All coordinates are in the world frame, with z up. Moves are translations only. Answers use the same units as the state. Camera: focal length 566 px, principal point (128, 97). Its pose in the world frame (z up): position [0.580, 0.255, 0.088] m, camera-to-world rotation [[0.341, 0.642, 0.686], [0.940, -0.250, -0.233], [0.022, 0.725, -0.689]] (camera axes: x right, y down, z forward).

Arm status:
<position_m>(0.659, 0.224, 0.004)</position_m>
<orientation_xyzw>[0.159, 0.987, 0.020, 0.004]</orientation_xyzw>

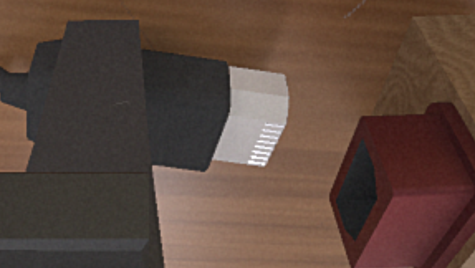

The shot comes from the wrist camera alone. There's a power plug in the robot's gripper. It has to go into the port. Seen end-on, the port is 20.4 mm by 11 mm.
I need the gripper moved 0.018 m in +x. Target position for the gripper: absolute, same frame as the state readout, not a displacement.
(0.677, 0.224, 0.004)
